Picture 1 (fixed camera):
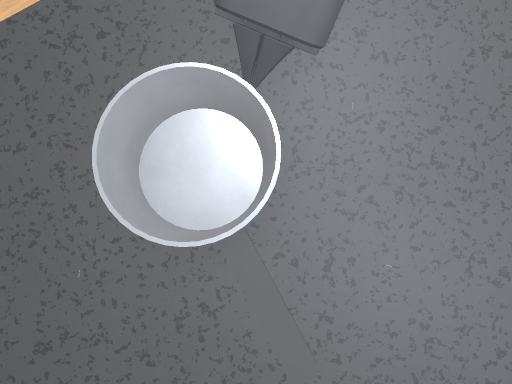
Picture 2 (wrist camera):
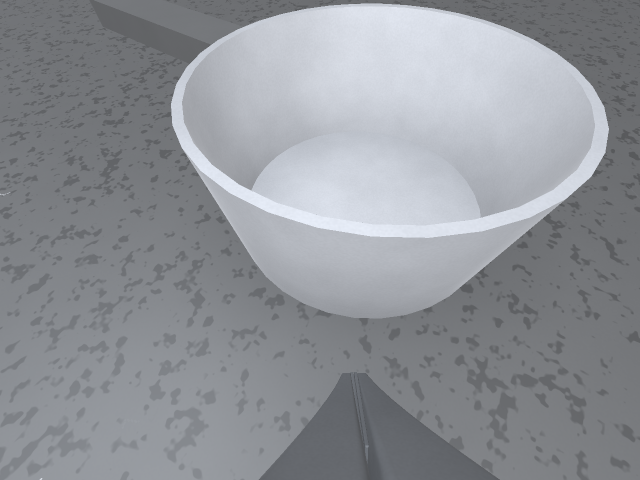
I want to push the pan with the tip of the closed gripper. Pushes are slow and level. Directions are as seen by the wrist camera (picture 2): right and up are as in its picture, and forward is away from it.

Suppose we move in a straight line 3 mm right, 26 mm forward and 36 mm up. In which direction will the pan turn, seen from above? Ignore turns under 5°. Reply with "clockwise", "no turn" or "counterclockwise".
no turn

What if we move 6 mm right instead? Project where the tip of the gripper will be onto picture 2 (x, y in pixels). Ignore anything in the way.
[370, 383]

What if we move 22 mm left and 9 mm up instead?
[292, 359]

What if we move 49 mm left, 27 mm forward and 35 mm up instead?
[234, 275]
